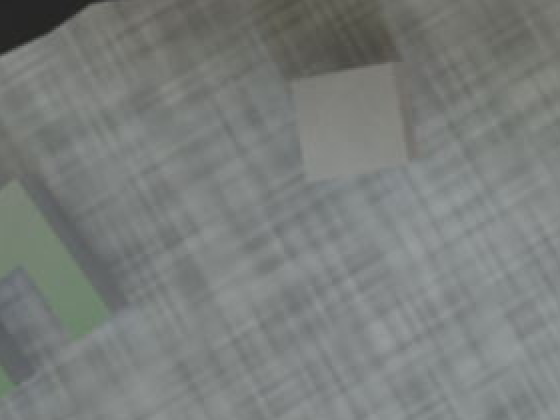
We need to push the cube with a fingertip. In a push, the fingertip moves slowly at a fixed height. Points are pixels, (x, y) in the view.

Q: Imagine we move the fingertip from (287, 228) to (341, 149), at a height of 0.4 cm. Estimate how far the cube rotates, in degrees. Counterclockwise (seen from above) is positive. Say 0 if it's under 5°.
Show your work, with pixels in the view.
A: In the view, it goes mostly up.
The center of mass is at (357, 119). Projected to the push's height, it's at (363, 117).
The push's line passes through the center of mass.
Pushing up, through the center of mass, slides it with almost no turn.
Answer: 0
